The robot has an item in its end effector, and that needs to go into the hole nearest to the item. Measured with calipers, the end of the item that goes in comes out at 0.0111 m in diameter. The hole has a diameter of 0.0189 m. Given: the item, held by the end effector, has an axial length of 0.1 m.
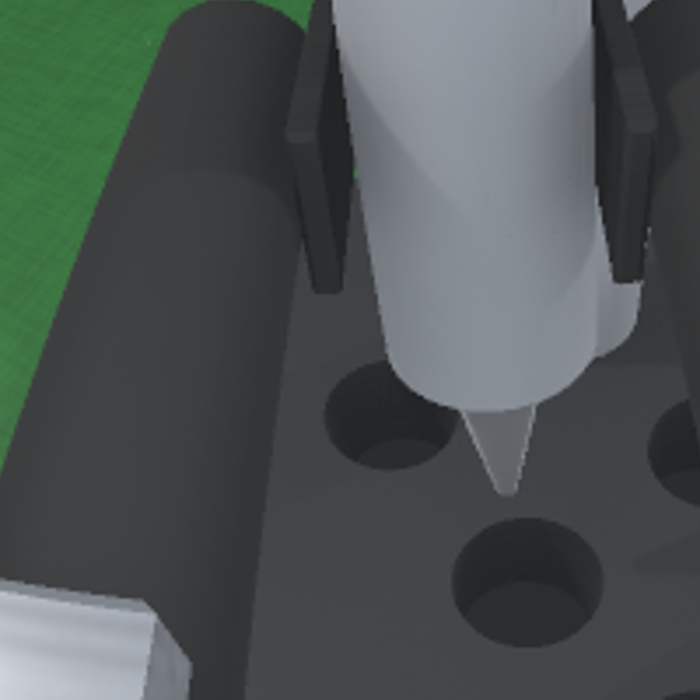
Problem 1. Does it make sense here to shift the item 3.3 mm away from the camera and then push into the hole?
Not yet. That move goes the wrong way. Swing the item's top 3° right and 10° toward the camera, pivoting on its tip. Move the item 3.3 mm toward the camera. Then push it straight in.
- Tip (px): [506, 488]
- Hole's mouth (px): [527, 581]
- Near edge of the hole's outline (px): [527, 647]
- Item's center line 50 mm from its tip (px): [471, 116]
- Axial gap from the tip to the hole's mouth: 21.0 mm
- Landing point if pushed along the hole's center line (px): [507, 558]
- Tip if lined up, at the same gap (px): [529, 514]
